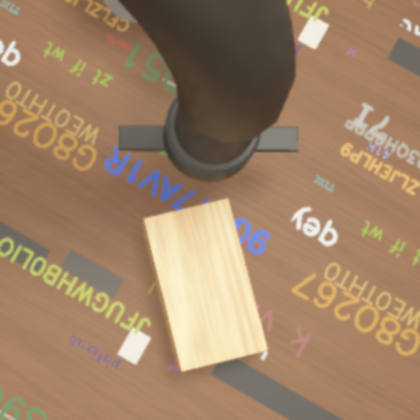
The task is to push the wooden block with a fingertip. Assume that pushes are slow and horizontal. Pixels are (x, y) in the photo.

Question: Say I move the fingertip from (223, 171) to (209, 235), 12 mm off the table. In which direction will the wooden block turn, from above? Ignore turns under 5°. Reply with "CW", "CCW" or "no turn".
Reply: no turn
